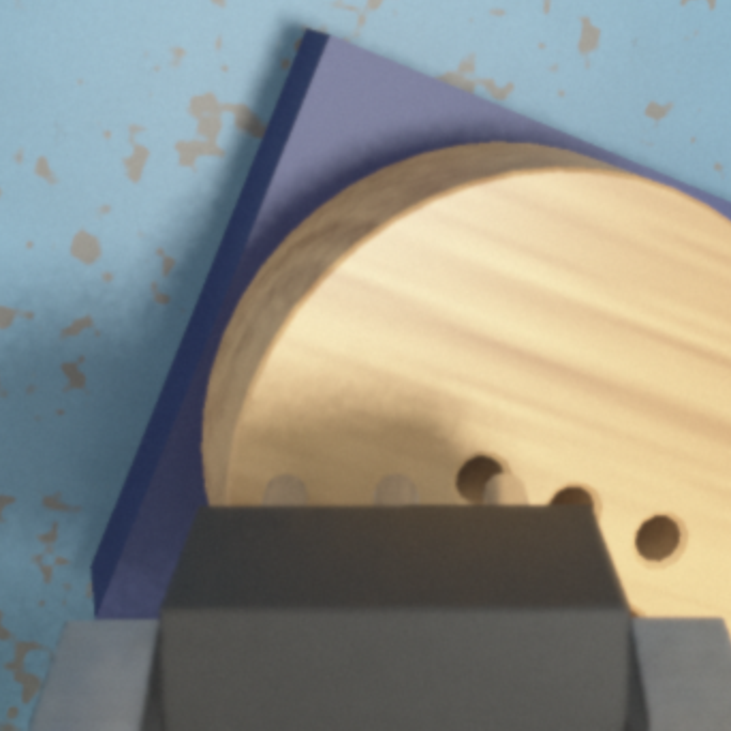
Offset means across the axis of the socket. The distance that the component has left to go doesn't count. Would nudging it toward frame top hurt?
Yes
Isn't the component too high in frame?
Yes
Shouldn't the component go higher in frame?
No
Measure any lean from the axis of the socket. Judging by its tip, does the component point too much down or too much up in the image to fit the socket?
down
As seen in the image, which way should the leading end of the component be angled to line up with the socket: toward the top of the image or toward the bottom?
top
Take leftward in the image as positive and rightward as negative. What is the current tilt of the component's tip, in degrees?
-13°
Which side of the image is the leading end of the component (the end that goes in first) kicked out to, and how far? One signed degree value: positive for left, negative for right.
-13°
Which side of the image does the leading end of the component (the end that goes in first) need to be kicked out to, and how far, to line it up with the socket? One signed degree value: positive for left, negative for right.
13°
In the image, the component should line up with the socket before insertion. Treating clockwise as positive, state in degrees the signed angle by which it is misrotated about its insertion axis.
-23°
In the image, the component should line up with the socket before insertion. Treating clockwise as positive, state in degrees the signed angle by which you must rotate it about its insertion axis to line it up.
+23°
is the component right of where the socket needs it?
no
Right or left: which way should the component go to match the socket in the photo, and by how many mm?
Right, 19.7 mm
